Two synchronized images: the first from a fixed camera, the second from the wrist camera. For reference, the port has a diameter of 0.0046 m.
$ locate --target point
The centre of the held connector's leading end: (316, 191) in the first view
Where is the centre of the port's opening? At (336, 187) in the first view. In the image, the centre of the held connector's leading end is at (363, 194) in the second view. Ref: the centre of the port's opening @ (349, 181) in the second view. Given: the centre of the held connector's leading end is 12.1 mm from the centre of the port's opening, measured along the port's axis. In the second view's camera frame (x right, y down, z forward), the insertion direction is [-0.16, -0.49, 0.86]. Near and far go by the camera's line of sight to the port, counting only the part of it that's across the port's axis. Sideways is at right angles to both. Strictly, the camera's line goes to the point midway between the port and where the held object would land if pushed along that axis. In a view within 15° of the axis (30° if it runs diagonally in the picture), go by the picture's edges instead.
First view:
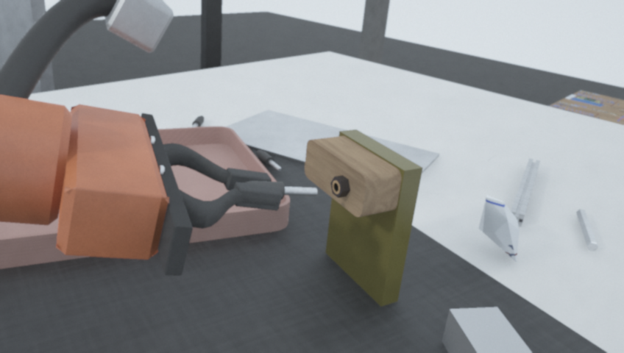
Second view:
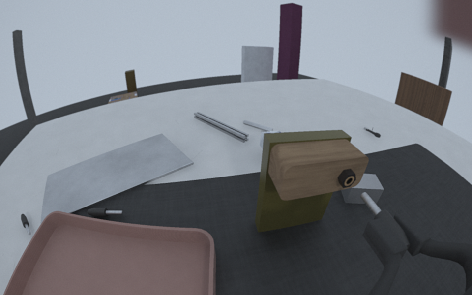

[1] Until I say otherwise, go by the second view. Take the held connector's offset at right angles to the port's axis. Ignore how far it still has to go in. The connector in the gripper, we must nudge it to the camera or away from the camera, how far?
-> To the camera, 1.0 mm.

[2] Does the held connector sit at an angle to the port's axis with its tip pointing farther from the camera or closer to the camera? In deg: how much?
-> 11° farther

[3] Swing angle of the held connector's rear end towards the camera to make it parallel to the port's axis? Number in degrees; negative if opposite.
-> -11

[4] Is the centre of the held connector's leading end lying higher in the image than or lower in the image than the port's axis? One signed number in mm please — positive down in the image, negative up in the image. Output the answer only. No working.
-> -0.8

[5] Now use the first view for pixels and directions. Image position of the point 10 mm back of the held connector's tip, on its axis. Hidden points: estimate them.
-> (297, 191)

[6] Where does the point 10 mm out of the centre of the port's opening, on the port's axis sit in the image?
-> (319, 190)

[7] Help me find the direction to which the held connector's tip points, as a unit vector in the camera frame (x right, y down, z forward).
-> [0.91, 0.04, 0.41]

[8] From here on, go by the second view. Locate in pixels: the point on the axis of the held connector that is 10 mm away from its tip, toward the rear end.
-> (372, 206)

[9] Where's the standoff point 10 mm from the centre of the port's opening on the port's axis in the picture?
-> (359, 192)

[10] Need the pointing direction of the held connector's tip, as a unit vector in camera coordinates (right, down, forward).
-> [0.00, -0.39, 0.92]

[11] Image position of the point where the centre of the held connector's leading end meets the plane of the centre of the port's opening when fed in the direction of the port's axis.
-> (350, 180)

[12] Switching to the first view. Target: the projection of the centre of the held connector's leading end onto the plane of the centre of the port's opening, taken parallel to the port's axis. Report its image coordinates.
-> (337, 188)

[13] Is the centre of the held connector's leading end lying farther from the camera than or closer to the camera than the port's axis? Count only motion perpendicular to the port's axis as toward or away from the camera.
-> closer

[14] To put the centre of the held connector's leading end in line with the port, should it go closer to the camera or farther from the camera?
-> farther
